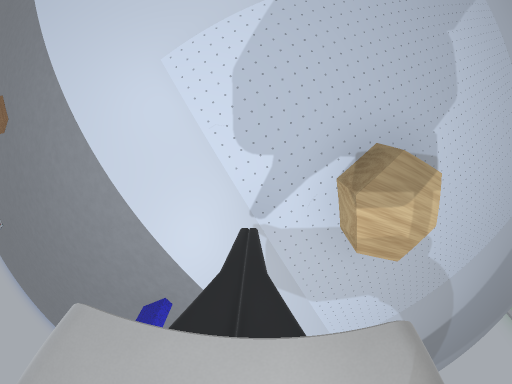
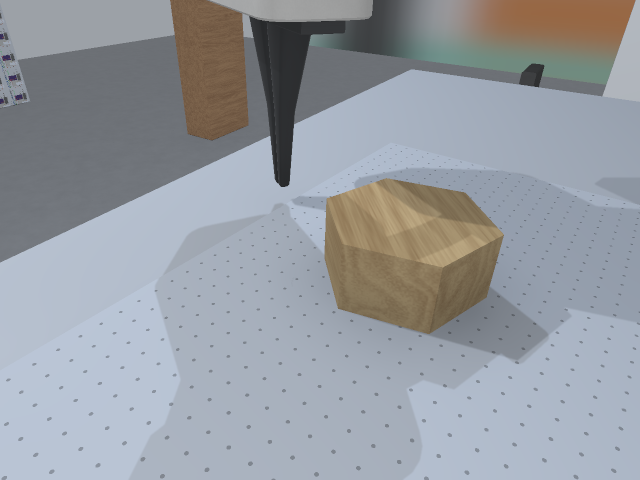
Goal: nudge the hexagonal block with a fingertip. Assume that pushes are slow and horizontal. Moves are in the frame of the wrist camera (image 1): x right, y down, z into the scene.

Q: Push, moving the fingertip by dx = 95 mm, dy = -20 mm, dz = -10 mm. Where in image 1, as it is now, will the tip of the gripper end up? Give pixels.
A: (372, 204)

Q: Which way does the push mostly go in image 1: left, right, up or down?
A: right

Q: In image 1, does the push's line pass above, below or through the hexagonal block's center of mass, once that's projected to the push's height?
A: Through it

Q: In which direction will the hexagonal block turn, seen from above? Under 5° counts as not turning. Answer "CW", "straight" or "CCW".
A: straight
